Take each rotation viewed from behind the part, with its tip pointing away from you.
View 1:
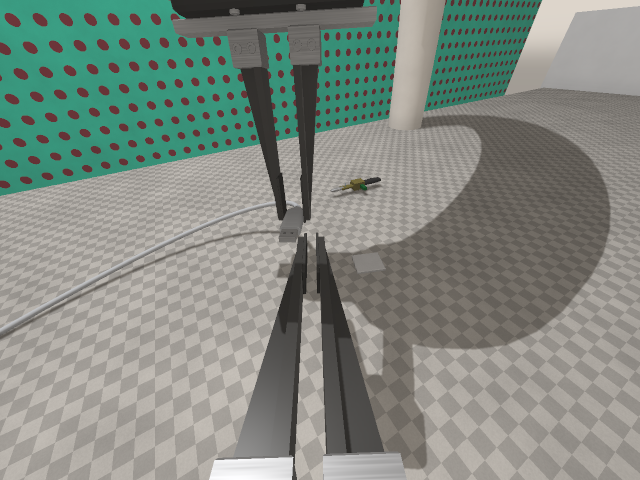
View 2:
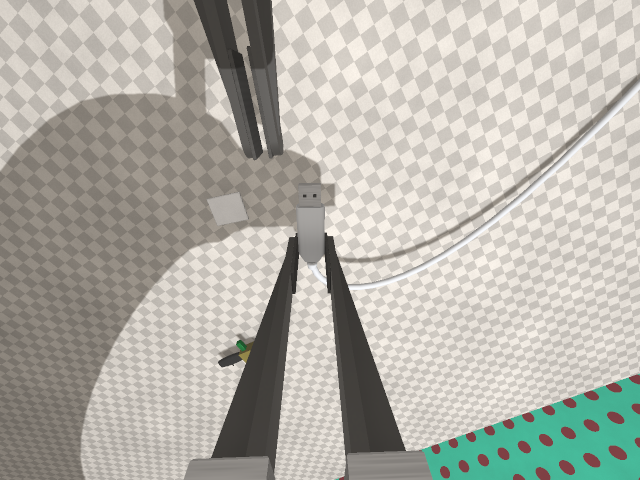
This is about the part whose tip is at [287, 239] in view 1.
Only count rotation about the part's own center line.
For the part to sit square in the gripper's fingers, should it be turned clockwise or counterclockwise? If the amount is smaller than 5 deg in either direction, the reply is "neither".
neither
